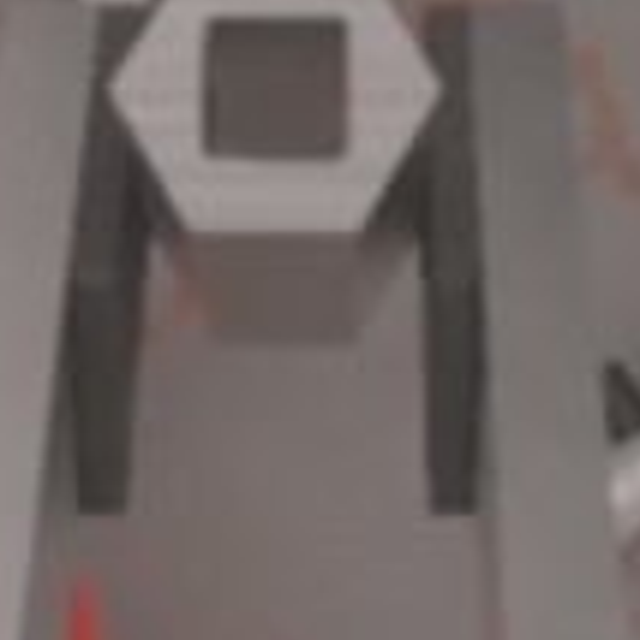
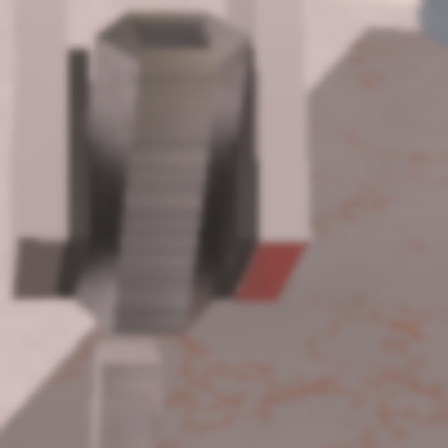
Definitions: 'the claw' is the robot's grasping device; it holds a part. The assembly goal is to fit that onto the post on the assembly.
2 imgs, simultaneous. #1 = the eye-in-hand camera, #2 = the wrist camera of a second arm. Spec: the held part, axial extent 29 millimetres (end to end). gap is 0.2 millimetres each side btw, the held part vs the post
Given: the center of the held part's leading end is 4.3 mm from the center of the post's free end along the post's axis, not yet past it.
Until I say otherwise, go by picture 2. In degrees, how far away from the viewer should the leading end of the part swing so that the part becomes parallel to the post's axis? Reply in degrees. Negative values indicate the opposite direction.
-12

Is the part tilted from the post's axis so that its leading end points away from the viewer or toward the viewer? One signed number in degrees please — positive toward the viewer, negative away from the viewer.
-12

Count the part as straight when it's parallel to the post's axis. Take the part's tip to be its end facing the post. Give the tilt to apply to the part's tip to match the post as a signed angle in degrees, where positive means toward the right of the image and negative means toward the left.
+2°

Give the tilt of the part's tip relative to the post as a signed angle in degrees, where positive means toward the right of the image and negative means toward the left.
-2°

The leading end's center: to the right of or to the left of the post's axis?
right

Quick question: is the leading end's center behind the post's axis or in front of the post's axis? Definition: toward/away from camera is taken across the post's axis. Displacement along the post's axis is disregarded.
behind

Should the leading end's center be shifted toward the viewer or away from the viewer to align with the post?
toward

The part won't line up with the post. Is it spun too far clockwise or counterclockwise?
It's spun 3° too far clockwise.

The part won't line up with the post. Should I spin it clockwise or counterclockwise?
Spin it 3° counterclockwise.
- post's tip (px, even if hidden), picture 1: (315, 174)
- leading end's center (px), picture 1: (286, 227)
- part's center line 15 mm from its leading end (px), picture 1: (281, 162)
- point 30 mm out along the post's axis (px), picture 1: (321, 160)
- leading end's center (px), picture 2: (143, 305)
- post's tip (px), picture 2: (128, 352)
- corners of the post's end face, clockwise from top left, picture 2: (95, 342), (153, 341), (162, 362), (101, 363)
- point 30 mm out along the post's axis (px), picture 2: (144, 62)
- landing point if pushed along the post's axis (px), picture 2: (140, 343)
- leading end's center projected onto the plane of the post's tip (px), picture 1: (286, 227)

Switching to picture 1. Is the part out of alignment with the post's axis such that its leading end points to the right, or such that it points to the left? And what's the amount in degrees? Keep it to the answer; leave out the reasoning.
right, 1 deg

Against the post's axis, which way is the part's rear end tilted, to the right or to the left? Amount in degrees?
left, 1 deg
